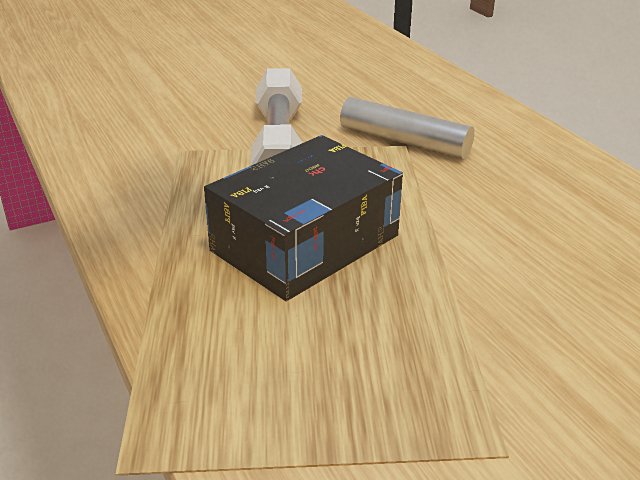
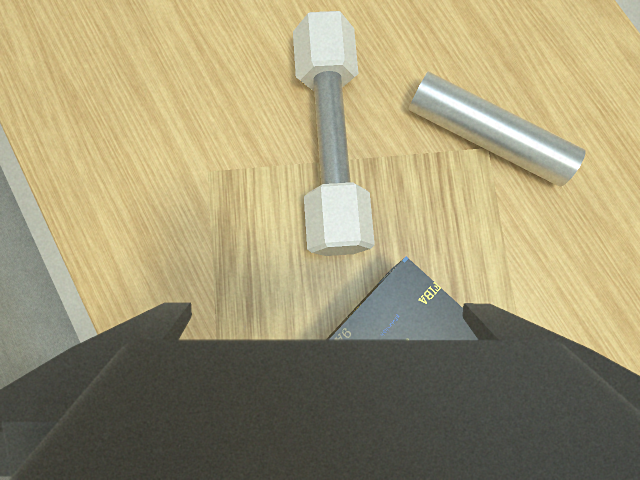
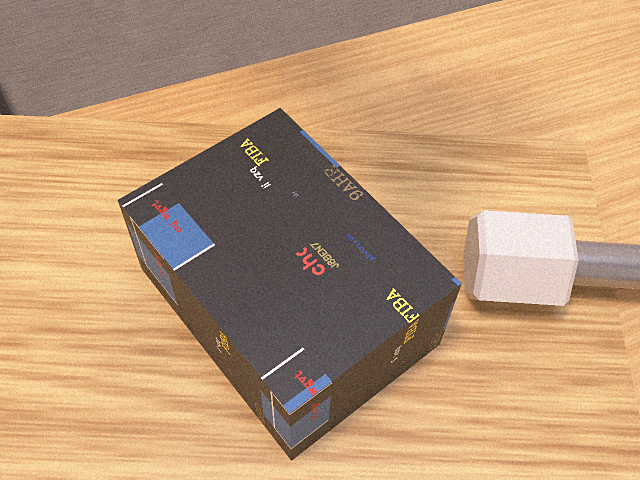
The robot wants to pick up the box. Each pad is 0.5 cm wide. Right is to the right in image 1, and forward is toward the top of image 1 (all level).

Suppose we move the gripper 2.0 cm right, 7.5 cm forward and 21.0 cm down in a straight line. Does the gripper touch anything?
No.
